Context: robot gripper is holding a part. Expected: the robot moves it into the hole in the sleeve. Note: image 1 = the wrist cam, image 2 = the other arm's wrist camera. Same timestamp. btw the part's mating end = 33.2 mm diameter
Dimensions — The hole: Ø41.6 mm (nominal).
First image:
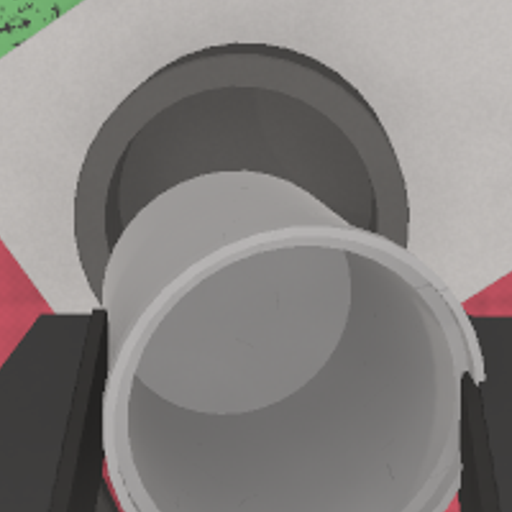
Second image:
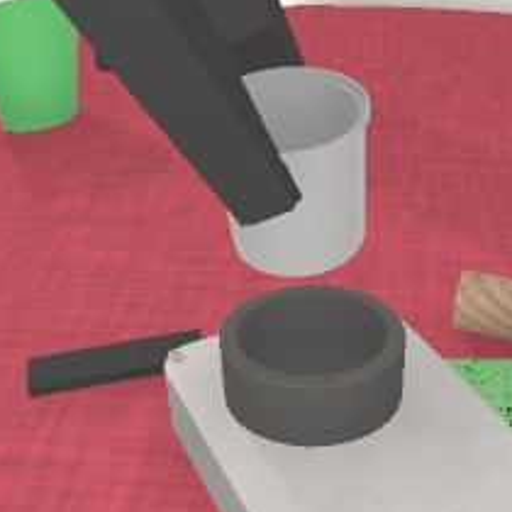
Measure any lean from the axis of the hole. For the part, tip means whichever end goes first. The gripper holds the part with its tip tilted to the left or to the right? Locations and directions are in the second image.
The tip is tilted to the right.
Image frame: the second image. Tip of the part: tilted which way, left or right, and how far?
4° to the right
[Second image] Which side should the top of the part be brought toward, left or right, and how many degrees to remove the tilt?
Right, 4°
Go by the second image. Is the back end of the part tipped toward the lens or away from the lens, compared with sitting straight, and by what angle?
Toward the lens, 13°
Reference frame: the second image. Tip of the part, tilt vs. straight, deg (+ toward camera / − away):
-13°
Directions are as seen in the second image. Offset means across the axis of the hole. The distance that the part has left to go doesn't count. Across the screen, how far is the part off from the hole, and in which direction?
2.8 mm to the left
